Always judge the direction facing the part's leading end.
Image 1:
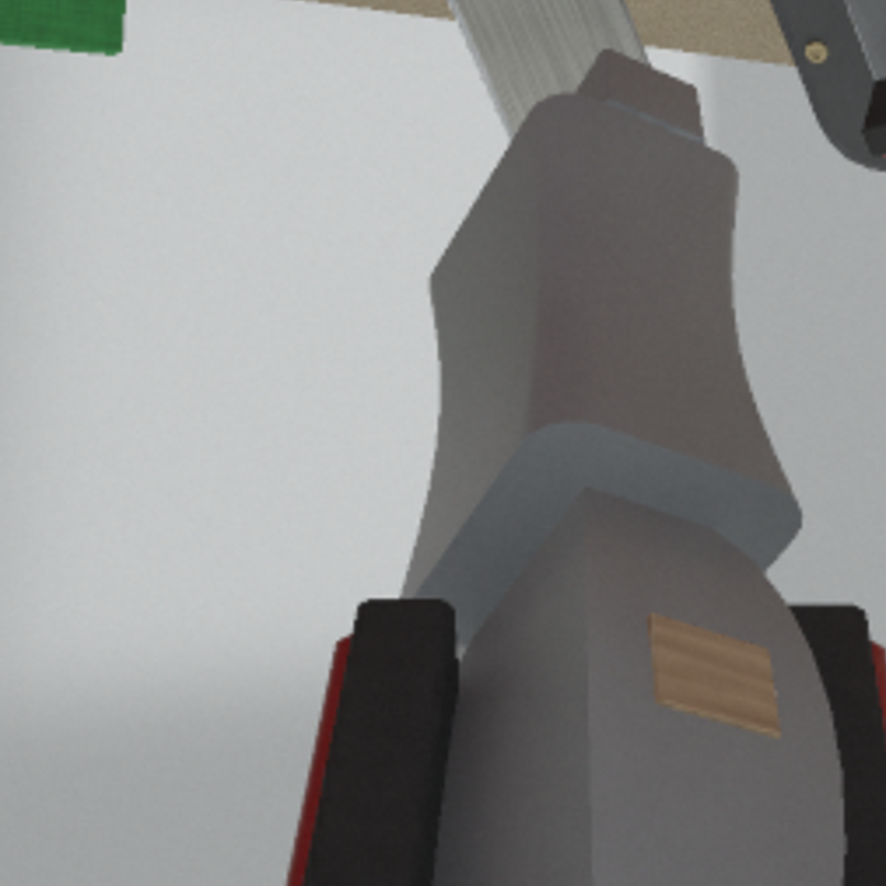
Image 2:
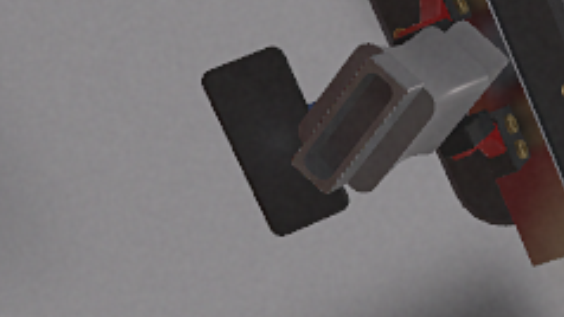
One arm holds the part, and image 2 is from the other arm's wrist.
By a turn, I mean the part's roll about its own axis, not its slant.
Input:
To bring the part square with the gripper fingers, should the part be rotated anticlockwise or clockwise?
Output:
Clockwise

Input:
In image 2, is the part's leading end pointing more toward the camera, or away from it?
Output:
Toward
